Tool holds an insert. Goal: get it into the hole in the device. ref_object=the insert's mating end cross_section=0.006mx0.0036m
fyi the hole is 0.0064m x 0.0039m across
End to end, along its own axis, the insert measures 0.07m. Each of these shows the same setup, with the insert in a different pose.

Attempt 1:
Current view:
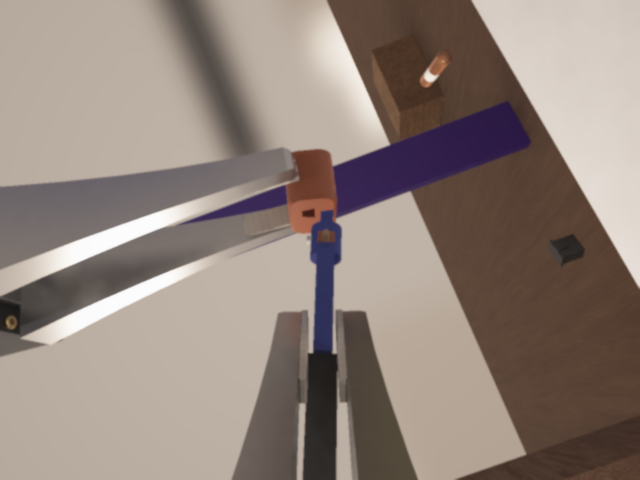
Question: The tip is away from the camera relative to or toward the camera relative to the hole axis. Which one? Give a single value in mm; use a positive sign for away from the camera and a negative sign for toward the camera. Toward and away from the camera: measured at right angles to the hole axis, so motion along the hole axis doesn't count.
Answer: -7.5

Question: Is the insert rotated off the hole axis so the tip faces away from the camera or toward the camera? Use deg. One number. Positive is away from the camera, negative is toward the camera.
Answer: +7
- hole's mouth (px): (308, 213)
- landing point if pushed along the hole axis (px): (325, 200)
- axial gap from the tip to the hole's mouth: 4.4 mm

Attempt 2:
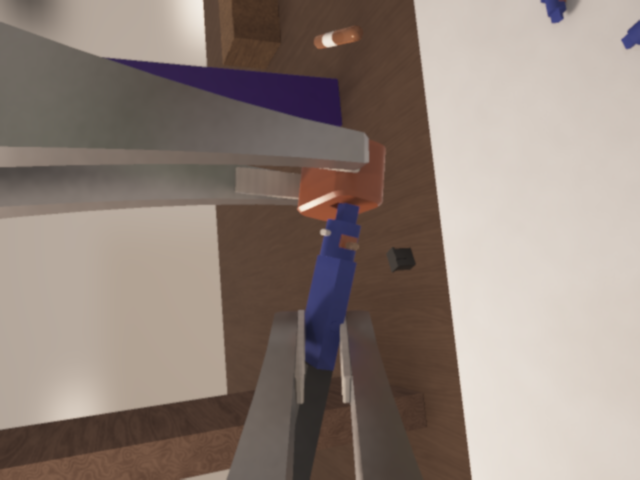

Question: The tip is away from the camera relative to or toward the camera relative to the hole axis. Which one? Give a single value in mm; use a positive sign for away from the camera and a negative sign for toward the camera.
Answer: -3.8

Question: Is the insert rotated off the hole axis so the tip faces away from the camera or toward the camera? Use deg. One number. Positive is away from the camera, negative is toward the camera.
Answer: -11
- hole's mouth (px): (339, 206)
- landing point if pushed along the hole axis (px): (348, 202)
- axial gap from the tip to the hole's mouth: 0.7 mm

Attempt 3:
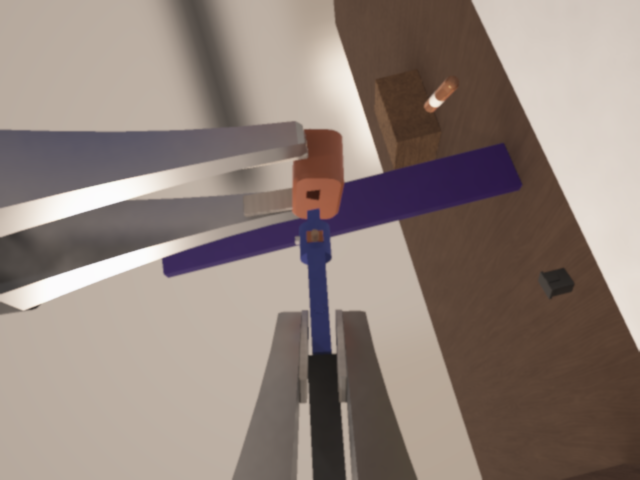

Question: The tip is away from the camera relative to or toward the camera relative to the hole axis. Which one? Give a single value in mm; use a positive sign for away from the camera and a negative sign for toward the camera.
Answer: -1.3

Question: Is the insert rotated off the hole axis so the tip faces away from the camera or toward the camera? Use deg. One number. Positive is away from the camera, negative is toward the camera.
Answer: +2
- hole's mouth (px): (313, 195)
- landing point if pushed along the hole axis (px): (313, 192)
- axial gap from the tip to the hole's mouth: 6.7 mm

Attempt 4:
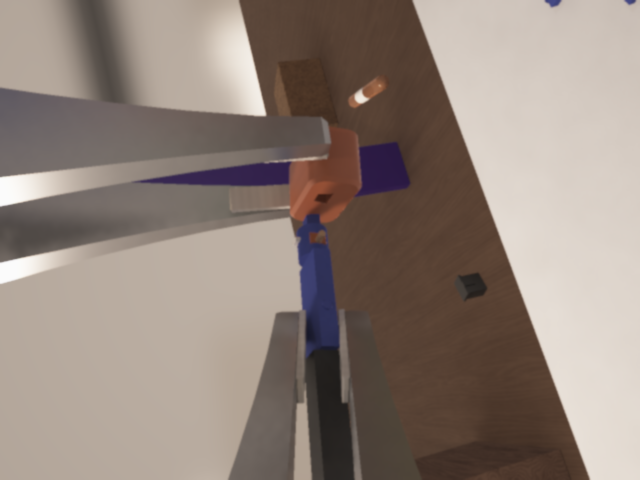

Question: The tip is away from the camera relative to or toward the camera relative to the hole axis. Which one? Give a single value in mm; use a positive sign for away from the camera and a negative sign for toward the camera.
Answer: +11.5

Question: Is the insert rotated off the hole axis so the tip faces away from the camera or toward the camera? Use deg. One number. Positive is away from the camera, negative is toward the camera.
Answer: +11
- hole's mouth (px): (323, 198)
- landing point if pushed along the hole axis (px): (310, 216)
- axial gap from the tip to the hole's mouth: 0.7 mm

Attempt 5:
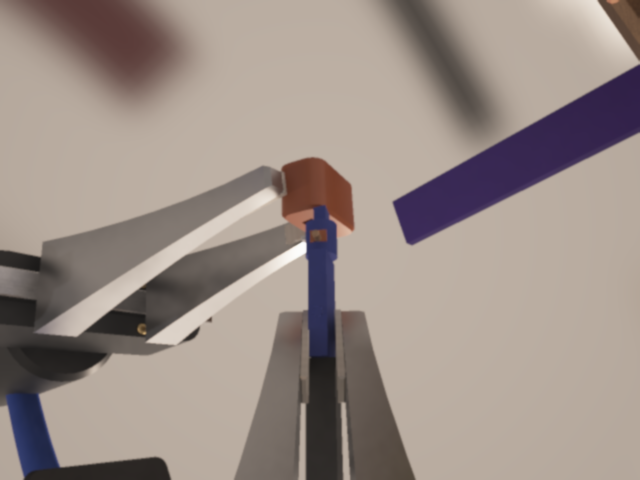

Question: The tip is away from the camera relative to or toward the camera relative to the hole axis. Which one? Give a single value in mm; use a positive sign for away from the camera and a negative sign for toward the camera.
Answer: -10.4

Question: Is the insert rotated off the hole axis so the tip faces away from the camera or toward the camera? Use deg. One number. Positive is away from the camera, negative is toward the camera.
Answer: +2
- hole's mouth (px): (311, 223)
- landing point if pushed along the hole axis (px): (320, 208)
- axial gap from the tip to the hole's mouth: 0.3 mm

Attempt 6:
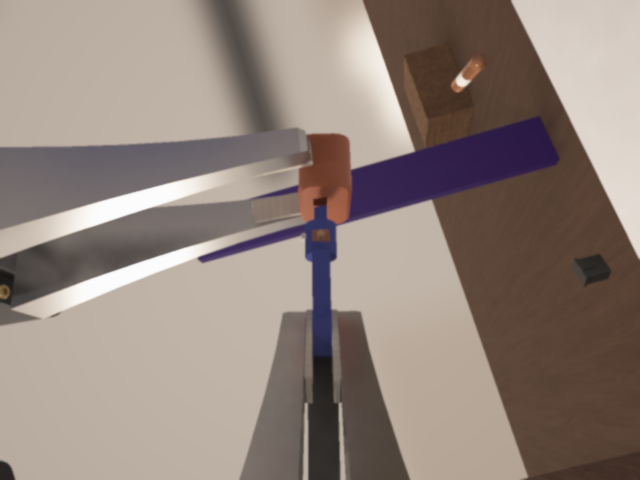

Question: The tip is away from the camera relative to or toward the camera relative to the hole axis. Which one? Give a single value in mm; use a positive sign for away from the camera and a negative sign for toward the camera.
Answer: 0.0

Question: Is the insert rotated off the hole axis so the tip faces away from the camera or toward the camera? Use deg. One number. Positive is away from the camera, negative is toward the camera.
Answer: 0
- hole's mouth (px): (320, 202)
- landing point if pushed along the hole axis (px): (320, 202)
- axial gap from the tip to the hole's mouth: 2.4 mm

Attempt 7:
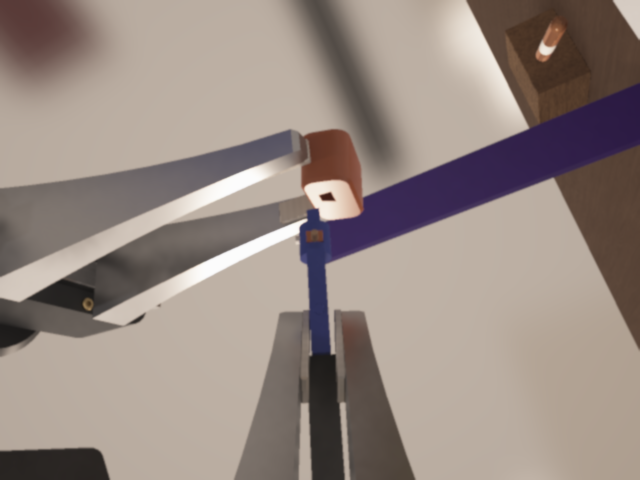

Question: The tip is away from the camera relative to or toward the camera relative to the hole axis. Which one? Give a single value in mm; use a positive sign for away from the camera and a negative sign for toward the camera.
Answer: -1.6

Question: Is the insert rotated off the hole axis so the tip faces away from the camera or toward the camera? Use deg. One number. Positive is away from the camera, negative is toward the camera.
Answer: +4
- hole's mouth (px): (326, 197)
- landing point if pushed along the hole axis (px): (313, 195)
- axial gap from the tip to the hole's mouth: 5.7 mm

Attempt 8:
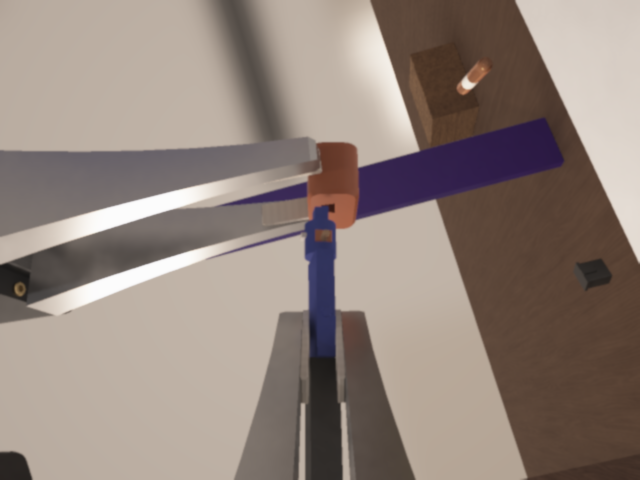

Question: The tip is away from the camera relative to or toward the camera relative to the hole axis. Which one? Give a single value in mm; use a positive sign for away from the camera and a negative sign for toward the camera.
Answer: -5.1

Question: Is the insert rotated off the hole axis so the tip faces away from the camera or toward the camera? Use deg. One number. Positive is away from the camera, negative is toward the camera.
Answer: 0
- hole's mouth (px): (328, 208)
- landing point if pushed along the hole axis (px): (319, 200)
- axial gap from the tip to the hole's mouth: 2.9 mm
